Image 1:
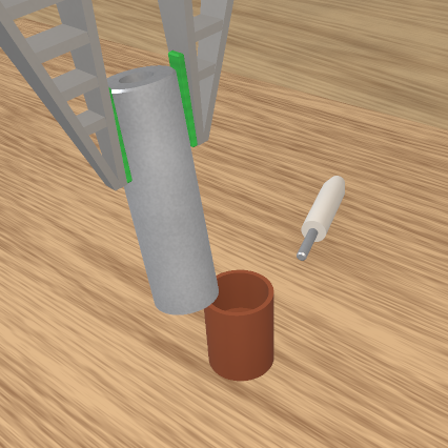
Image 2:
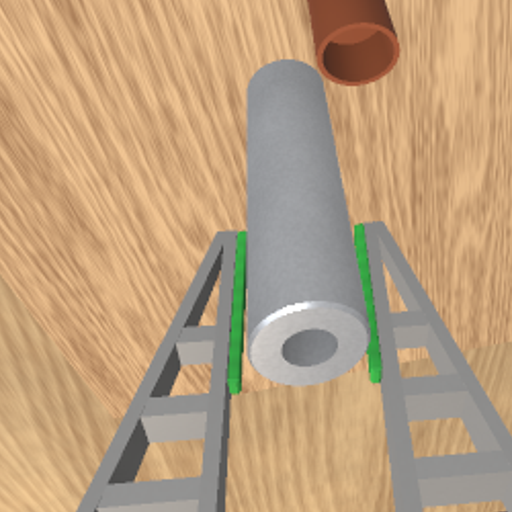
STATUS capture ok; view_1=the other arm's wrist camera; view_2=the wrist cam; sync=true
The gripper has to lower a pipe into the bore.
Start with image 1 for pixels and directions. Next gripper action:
Swing the pipe's tail end 6 degrees right and 7 degrees to the near side, pivoting on its leading end. Shift the pipe 15 mm right and 12 mm to the far side. Then slide it straight in.
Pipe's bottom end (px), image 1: (186, 295)
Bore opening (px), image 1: (238, 291)
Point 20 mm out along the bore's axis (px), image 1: (235, 239)
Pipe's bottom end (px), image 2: (285, 91)
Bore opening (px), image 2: (358, 55)
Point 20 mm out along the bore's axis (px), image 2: (372, 114)
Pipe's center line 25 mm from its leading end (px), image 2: (292, 167)
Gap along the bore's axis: 10 mm
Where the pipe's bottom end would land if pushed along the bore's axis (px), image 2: (283, 61)
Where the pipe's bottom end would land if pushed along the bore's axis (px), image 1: (189, 322)
